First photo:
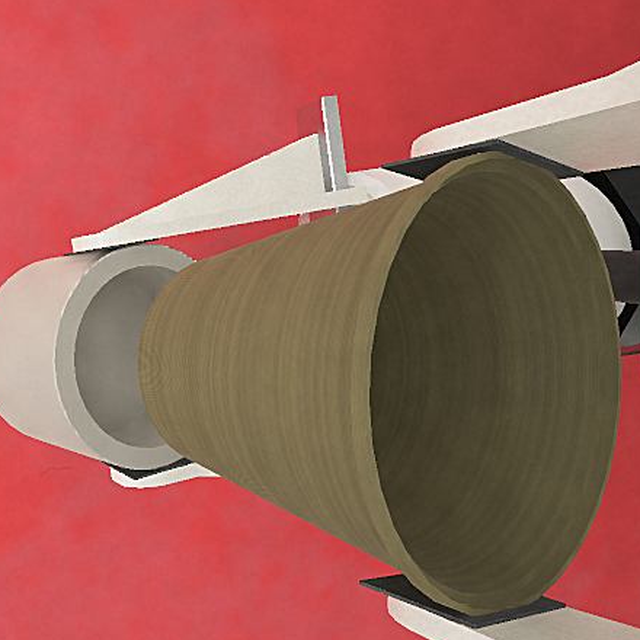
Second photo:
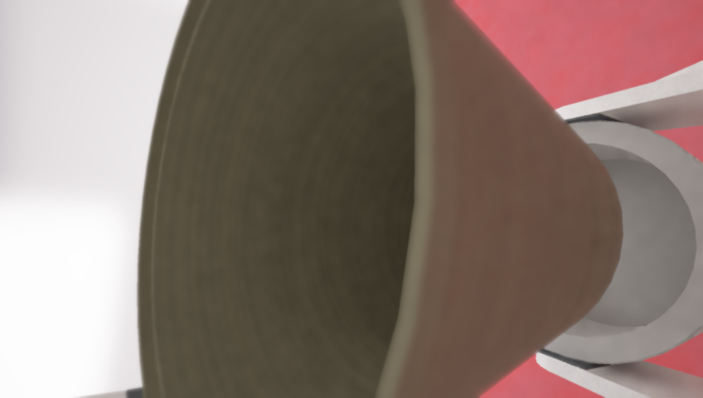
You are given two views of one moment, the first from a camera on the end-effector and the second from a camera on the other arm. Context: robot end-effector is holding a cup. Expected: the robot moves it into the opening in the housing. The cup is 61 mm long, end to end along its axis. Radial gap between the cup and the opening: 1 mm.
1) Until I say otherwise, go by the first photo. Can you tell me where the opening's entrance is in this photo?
[152, 356]
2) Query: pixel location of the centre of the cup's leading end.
[221, 360]
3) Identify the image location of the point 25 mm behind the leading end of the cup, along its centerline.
[312, 367]
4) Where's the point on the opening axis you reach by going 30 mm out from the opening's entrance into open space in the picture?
[233, 362]
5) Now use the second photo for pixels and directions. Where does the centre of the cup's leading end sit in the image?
[495, 226]
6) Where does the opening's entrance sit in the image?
[571, 237]
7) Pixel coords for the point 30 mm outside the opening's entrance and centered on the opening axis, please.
[508, 232]
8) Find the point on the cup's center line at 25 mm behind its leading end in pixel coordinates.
[415, 218]
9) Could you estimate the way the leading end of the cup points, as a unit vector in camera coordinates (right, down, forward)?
[0.78, 0.10, 0.62]
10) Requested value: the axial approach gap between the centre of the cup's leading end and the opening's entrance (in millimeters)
29.8
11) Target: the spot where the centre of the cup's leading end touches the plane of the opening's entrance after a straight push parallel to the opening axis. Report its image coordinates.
[558, 232]
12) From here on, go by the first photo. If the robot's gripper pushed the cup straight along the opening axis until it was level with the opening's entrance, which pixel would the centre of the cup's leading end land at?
[142, 355]
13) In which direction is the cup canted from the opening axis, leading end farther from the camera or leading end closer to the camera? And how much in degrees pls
0 degrees
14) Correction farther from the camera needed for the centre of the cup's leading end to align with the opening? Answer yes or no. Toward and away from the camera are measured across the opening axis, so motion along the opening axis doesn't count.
yes
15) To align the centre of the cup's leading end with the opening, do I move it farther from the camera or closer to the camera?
farther
